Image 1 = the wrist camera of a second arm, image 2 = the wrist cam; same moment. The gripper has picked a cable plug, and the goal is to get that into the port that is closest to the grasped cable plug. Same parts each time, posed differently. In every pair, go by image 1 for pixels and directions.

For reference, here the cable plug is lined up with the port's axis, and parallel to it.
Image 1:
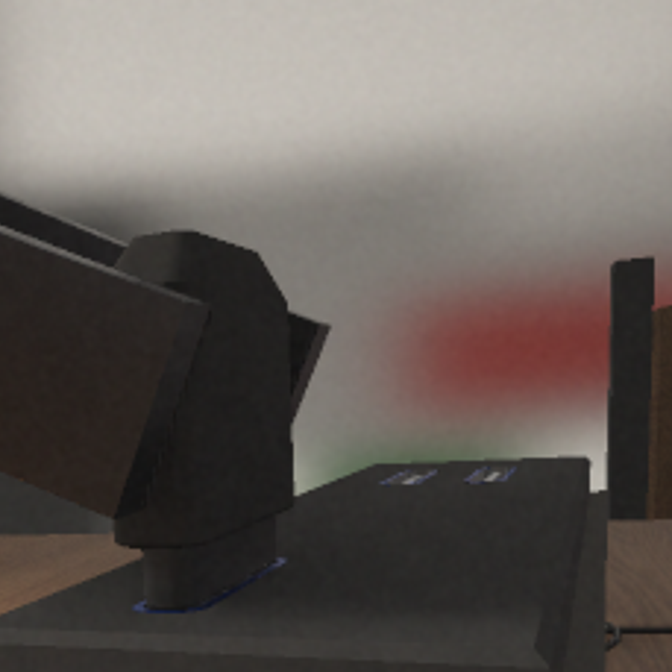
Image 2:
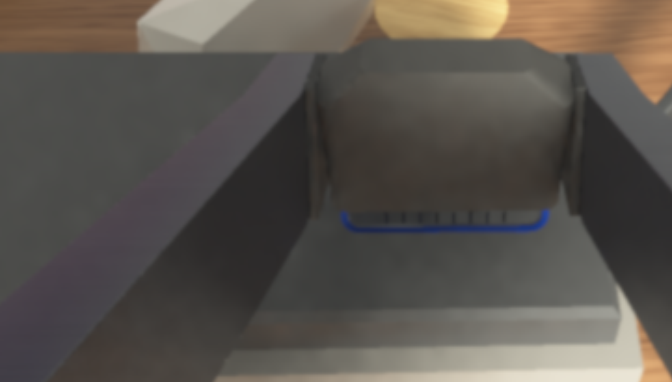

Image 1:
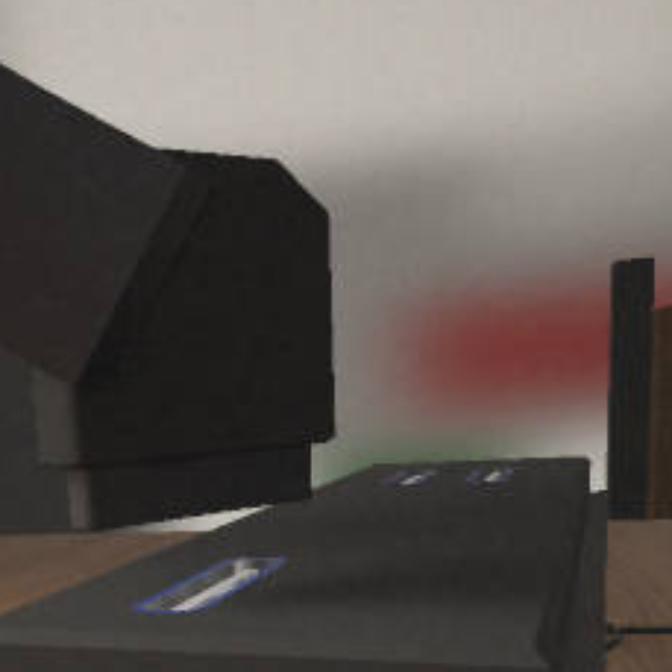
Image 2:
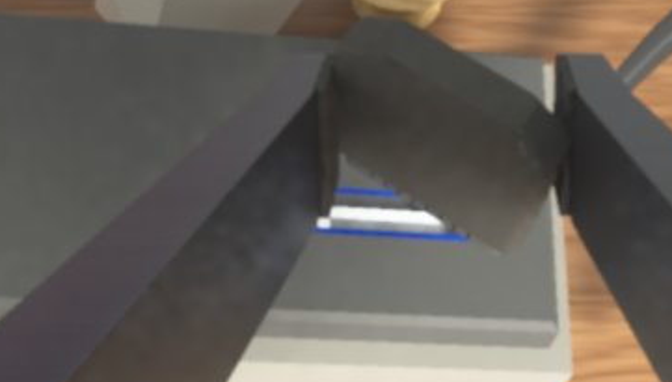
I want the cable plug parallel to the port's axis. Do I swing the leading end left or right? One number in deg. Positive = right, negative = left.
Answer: 0

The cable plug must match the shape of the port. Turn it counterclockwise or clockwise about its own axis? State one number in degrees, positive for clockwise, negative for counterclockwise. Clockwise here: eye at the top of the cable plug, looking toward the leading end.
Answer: -31

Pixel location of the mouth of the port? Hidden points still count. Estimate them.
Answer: (217, 581)
